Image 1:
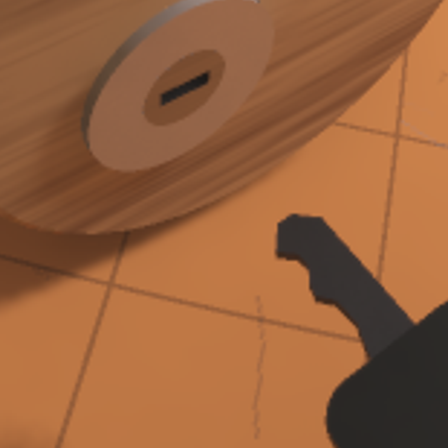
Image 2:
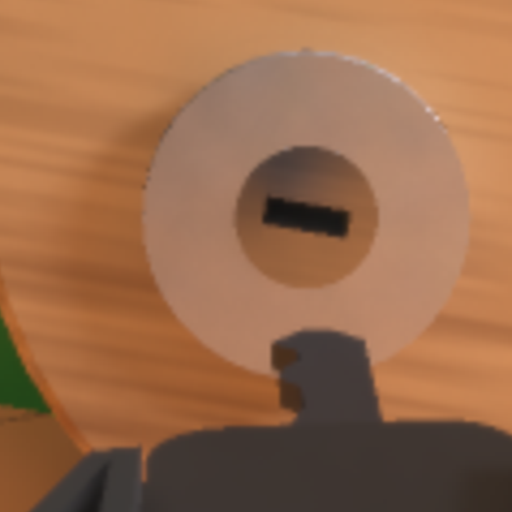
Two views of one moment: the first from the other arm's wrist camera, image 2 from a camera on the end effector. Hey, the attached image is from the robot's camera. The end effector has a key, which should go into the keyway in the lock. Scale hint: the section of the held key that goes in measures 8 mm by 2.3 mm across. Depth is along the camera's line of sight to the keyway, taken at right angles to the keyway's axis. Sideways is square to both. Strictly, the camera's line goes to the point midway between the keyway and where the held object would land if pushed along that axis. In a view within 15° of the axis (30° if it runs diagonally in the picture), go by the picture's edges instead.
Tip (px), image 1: (284, 222)
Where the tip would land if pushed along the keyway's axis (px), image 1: (185, 106)
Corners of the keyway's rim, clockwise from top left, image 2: (266, 195), (351, 210), (346, 239), (261, 224)
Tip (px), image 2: (315, 342)
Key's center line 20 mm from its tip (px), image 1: (379, 333)
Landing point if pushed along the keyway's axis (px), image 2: (303, 261)
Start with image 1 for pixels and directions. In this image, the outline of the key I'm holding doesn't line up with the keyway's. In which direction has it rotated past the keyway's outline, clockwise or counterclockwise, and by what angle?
Counterclockwise, 12°.
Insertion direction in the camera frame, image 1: [-0.54, -0.62, 0.57]
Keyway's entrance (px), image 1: (184, 88)
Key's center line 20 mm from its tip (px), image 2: (329, 433)
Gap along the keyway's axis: 23.4 mm
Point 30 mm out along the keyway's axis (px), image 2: (323, 317)
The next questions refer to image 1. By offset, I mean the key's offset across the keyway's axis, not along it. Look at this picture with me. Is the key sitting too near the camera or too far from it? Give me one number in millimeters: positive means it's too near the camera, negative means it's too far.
-4.1 mm
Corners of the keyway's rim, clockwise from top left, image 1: (160, 94), (209, 69), (208, 82), (159, 107)
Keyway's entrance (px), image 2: (306, 217)
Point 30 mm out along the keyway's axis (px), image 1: (317, 242)
